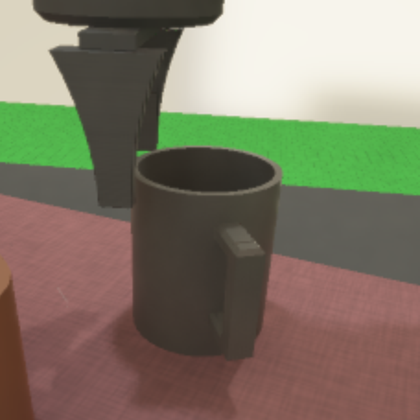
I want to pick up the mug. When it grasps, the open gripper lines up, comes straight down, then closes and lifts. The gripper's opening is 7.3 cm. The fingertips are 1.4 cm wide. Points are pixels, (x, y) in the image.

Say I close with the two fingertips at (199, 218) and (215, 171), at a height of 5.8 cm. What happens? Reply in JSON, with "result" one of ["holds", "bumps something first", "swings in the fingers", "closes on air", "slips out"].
{"result": "holds"}
